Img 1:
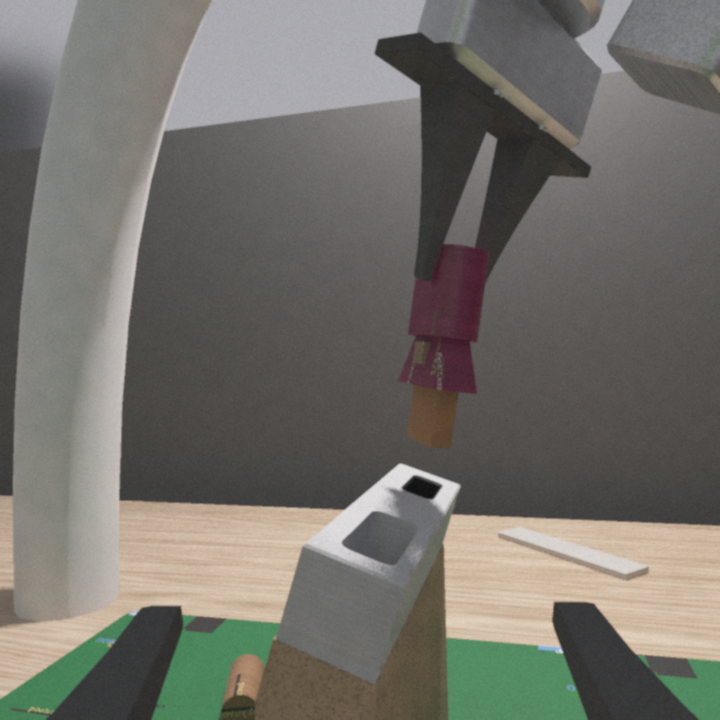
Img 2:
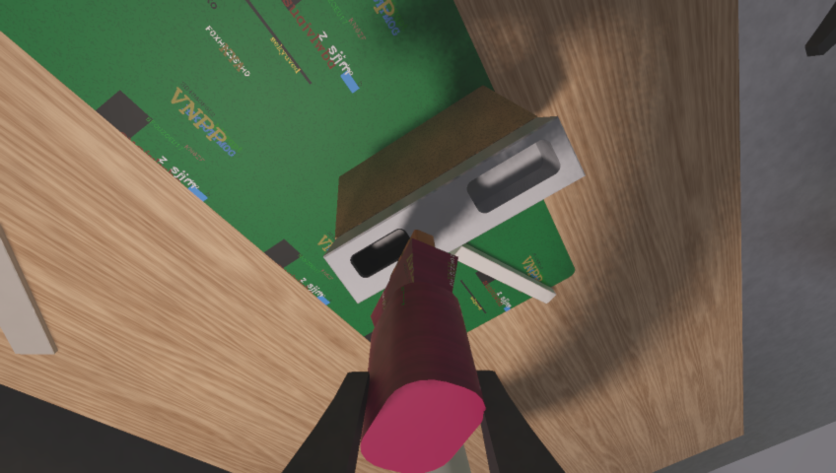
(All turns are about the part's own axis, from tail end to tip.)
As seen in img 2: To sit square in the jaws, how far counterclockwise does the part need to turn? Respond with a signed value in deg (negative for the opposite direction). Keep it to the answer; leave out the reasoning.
26
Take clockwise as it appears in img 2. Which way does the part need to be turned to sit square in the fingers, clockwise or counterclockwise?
Counterclockwise
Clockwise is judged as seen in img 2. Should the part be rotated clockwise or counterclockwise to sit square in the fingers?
Counterclockwise
